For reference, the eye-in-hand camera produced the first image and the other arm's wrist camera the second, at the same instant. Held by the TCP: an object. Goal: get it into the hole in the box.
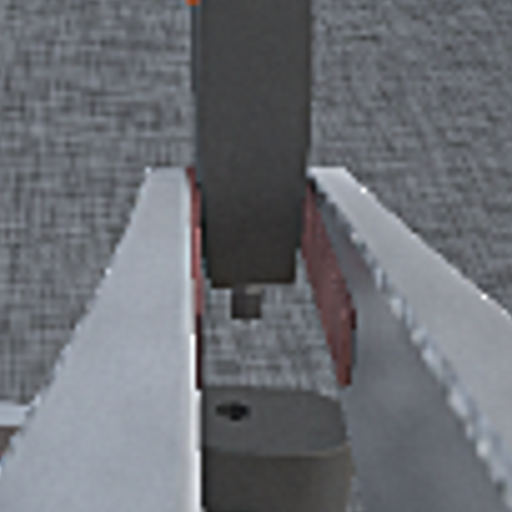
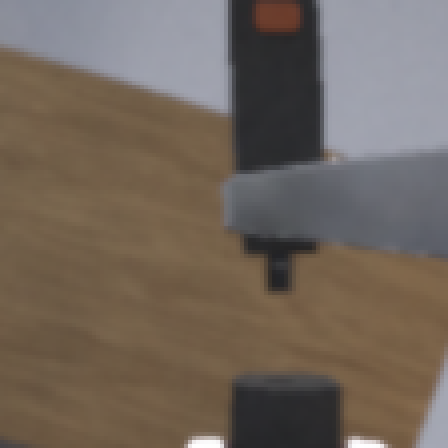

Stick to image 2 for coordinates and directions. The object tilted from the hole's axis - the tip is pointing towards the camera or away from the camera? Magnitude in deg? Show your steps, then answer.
If it were straight, the object would be seen about 90° from end-on
It's seen about 86° from end-on
Its tail end leans 90 - 86 = 4° towards the camera, so its tip points away from the camera
=> 4° away

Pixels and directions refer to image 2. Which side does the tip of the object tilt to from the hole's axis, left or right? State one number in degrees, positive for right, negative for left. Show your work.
Tip at (280, 292)
30 mm back along its center line: (273, 61)
If it were straight, that would be at (280, 65)
The difference has a component of 6.8 px left
At about 7.75 px/mm, that's 6.8 / 7.75 = 0.9 mm
Its tail end leans asin(0.9 / 30) = 2° that way, so its tip points right
=> 2

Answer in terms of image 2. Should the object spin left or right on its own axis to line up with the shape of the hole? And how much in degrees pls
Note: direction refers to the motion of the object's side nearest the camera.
Unclear from this view: somewhere between 33° left and 3° right. A closer look or another angle would help.

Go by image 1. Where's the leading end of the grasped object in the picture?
(245, 315)

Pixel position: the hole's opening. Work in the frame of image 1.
(233, 410)

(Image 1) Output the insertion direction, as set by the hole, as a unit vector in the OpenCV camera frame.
[-0.06, 0.93, 0.36]

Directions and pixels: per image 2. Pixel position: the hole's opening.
(278, 382)

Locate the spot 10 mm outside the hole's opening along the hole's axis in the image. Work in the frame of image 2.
(279, 305)

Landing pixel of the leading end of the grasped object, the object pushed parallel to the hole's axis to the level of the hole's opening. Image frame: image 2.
(279, 382)

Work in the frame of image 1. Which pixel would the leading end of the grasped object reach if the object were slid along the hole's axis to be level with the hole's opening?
(235, 411)

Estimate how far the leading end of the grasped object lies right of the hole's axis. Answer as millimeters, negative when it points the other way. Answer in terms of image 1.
0.2

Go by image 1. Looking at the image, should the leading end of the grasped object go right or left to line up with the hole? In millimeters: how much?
0.2 mm left

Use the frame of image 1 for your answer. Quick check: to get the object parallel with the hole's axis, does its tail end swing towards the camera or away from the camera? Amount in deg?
1° towards

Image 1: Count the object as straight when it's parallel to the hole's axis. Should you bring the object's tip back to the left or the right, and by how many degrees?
The left, 4°

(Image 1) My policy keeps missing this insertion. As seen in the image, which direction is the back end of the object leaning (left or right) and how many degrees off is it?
Left, 4 degrees
